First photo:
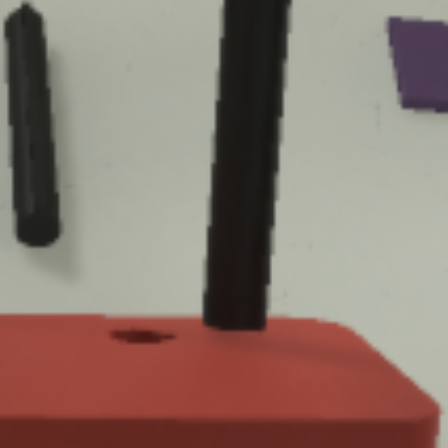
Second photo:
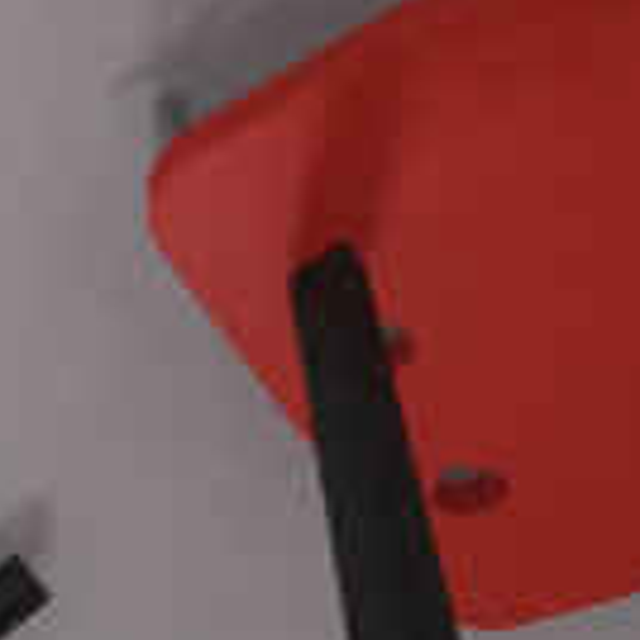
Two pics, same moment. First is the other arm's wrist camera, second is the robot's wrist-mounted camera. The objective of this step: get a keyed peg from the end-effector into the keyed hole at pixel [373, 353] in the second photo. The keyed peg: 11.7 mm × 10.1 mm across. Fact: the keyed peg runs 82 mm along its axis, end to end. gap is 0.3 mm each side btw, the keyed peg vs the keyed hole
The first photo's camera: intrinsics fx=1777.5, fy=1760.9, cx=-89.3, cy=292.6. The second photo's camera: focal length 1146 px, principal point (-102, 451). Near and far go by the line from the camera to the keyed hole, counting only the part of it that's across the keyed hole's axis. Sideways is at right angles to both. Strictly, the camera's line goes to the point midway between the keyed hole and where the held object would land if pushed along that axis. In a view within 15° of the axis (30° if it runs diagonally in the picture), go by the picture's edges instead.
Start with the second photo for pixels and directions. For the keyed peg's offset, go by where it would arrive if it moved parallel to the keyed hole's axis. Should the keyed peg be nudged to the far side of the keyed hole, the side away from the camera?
Yes
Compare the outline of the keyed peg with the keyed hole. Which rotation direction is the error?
Clockwise
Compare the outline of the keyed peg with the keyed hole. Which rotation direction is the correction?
Counterclockwise
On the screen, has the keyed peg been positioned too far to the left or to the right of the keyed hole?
It has been positioned too far to the left.
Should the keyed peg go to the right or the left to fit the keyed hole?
It should go to the right.
